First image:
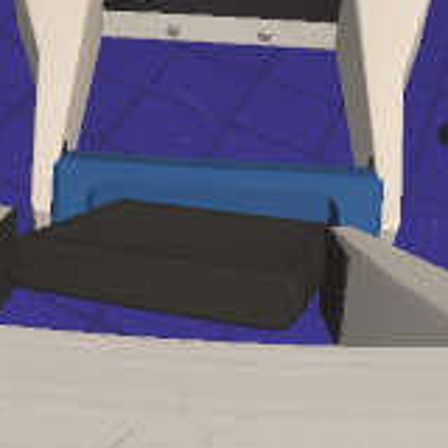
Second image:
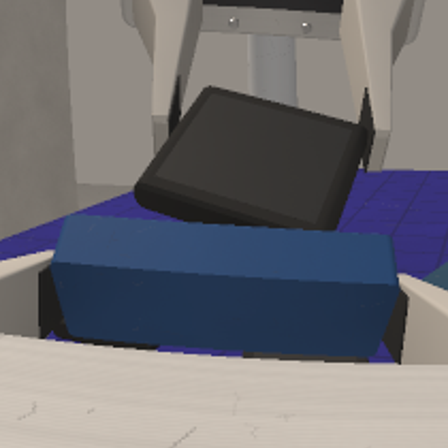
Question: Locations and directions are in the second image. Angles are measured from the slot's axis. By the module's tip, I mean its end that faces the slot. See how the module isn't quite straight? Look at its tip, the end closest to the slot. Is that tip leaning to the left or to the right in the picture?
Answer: Left
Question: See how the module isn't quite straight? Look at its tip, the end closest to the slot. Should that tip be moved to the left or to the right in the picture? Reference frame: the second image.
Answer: Right
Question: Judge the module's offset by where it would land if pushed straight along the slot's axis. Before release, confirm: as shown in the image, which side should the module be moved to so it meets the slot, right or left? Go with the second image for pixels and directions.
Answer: Right
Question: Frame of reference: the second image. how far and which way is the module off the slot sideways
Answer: 2 mm left
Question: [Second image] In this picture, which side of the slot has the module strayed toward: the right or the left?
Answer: It has strayed toward the left.
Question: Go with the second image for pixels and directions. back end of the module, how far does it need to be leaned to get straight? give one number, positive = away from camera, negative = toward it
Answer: +2°
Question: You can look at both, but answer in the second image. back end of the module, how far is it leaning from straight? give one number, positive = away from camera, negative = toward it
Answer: -2°
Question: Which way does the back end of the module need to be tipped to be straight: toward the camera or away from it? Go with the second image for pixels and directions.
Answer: The back end needs to be tipped away from the camera.
